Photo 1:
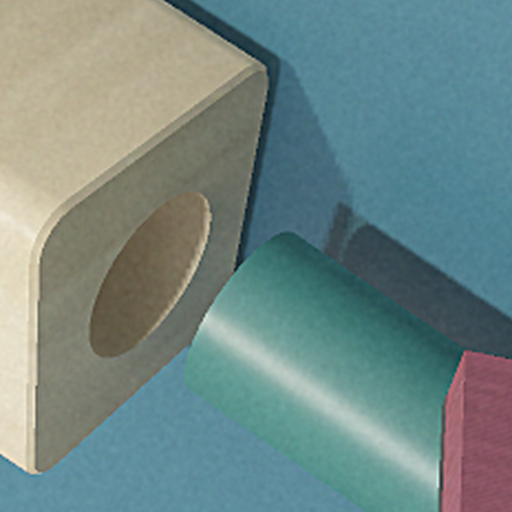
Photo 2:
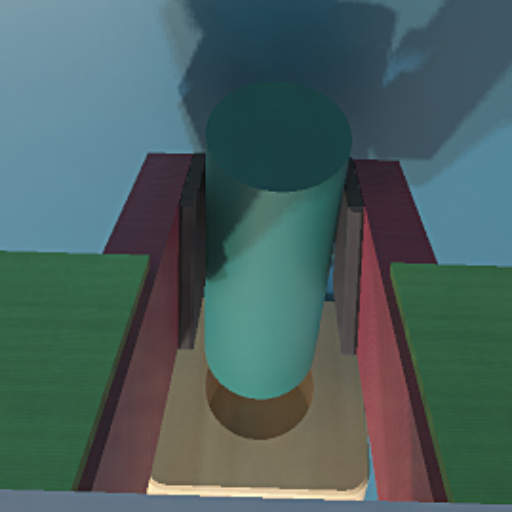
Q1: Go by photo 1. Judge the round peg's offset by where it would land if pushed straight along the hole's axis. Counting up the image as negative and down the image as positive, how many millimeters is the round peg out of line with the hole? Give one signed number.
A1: -2.0 mm
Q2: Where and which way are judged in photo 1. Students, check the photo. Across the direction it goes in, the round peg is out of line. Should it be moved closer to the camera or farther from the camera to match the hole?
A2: Closer
